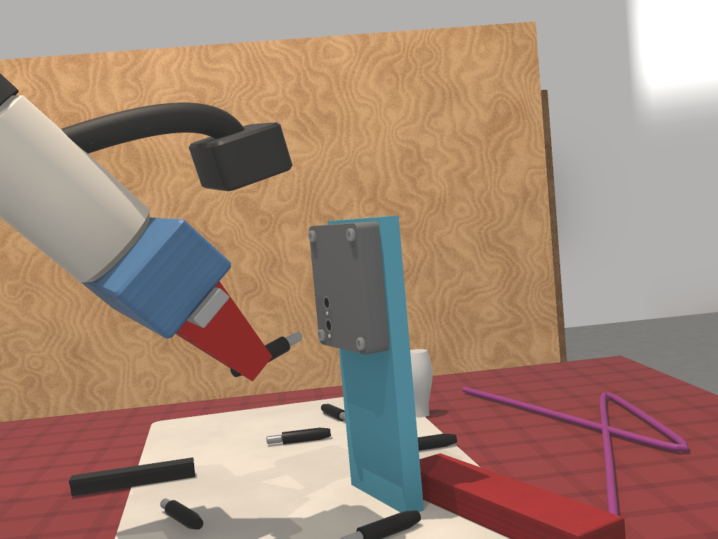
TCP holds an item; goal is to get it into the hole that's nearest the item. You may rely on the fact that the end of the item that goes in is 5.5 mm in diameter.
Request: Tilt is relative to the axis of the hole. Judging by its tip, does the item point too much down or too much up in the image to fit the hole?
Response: up
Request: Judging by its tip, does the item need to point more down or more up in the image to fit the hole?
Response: down
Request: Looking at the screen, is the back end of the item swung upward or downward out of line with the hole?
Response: downward
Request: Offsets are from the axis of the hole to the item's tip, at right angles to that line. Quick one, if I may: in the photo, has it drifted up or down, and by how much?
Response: Down, 3 mm
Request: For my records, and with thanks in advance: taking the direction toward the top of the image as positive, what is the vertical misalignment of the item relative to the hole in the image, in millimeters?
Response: -3 mm
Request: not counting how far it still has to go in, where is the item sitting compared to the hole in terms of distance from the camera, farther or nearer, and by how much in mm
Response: nearer, 3 mm
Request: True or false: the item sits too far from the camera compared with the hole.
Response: False
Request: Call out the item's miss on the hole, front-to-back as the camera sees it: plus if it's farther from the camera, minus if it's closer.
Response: -3 mm
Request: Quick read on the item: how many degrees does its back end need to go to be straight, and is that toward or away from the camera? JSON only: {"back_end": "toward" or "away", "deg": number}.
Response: {"back_end": "away", "deg": 14}
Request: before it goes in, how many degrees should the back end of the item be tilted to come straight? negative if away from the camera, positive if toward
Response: -14°
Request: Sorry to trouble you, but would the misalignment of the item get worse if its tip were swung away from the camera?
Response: Yes
